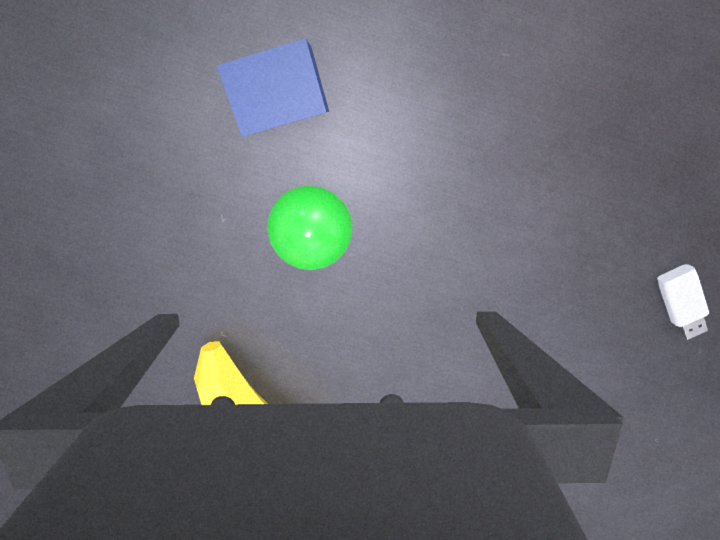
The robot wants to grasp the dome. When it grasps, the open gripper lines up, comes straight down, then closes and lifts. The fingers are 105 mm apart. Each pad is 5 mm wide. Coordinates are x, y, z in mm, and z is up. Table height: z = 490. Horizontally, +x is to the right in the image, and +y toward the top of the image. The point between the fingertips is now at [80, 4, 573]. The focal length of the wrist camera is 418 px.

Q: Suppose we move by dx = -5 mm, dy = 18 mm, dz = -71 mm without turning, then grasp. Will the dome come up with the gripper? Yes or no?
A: No

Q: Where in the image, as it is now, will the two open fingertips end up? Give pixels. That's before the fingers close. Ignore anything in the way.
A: [219, 219] and [431, 217]

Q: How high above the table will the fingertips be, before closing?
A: 12 mm
